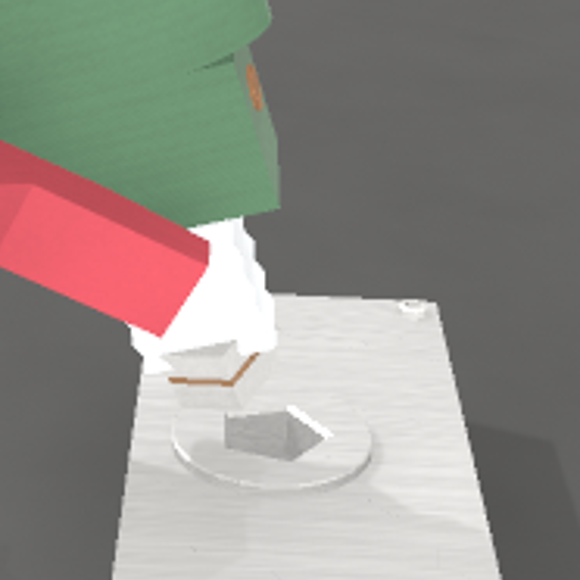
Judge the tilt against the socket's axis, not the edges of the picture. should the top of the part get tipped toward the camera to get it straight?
no
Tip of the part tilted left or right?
Right
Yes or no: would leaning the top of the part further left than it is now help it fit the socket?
no
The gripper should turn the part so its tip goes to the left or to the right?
So the tip goes to the left.
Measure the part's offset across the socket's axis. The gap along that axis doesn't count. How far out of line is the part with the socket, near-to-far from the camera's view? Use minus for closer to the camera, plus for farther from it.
-9 mm
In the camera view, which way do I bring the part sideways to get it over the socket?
To the right
